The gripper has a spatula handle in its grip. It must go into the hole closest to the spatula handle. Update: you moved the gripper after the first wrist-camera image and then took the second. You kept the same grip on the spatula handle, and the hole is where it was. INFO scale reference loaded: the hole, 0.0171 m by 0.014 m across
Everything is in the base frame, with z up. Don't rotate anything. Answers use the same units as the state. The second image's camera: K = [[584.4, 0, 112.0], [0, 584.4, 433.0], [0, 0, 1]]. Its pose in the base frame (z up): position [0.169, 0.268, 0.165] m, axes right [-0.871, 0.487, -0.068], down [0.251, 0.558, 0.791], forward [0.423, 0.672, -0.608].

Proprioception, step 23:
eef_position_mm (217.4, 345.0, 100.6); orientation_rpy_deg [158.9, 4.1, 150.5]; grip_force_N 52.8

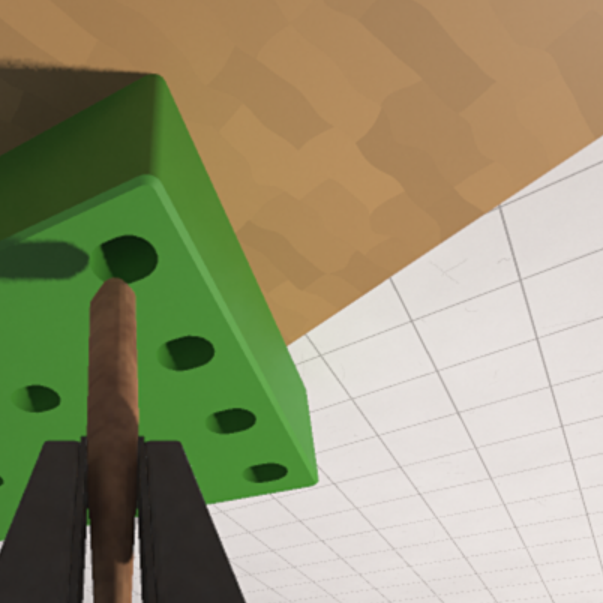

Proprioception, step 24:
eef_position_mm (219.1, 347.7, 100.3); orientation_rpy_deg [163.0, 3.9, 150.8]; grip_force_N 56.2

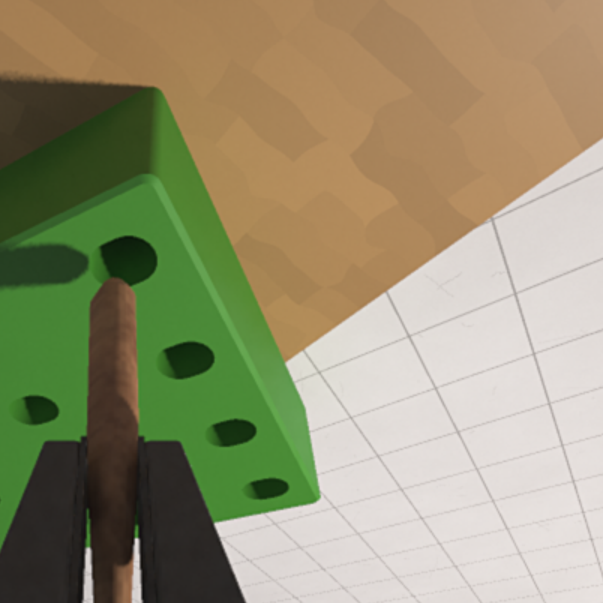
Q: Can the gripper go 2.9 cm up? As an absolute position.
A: (219.1, 347.7, 129.3)
